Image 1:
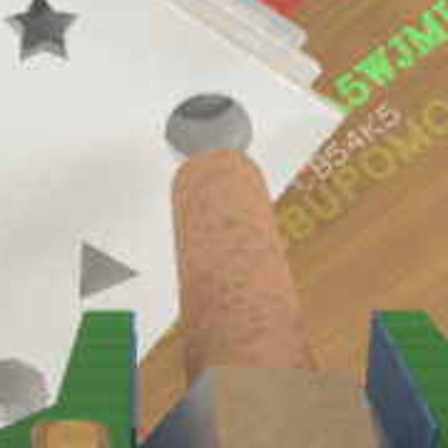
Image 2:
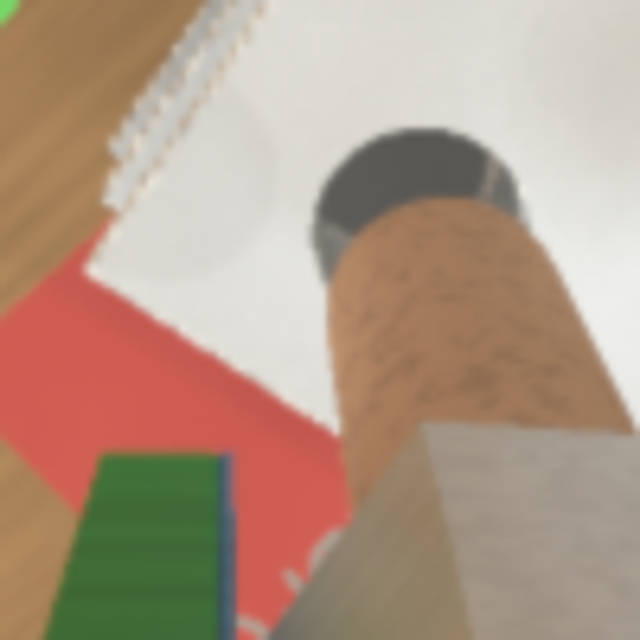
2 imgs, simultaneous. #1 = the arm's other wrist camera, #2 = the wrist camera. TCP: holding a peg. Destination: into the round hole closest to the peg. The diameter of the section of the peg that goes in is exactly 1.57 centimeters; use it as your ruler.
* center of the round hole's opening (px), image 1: (208, 133)
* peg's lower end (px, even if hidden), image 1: (217, 186)
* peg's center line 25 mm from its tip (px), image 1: (231, 267)
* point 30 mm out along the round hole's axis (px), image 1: (221, 214)
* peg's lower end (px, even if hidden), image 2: (443, 309)
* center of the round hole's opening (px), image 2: (420, 234)
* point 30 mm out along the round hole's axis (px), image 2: (458, 349)
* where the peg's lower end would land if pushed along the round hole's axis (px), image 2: (419, 234)
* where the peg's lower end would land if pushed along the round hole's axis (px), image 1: (208, 133)
